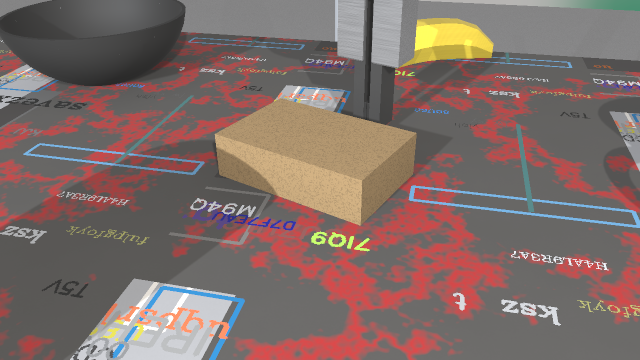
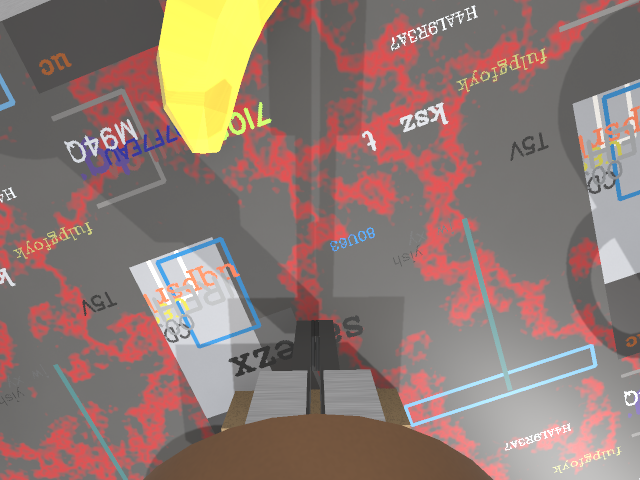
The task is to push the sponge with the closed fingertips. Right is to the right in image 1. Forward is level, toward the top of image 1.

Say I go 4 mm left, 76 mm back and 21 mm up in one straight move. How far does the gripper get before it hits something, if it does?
About 34 mm
